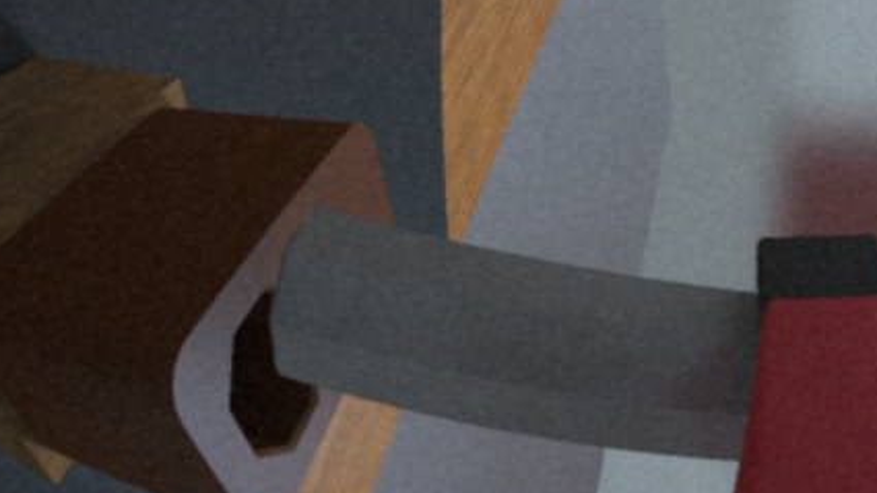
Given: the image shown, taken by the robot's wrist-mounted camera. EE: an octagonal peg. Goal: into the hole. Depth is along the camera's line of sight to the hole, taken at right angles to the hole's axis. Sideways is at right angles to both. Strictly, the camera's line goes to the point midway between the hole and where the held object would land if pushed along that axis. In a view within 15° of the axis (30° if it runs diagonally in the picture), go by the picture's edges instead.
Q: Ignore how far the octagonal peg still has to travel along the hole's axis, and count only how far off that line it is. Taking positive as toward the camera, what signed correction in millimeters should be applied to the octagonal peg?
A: -18.9 mm

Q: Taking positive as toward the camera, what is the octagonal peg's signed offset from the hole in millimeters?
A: +18.9 mm

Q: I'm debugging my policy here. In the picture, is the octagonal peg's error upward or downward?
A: Upward

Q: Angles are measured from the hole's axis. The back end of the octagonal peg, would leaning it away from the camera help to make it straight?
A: No

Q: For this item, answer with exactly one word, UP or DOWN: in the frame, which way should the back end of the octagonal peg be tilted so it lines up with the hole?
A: UP

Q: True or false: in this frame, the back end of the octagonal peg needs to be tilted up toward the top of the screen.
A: True
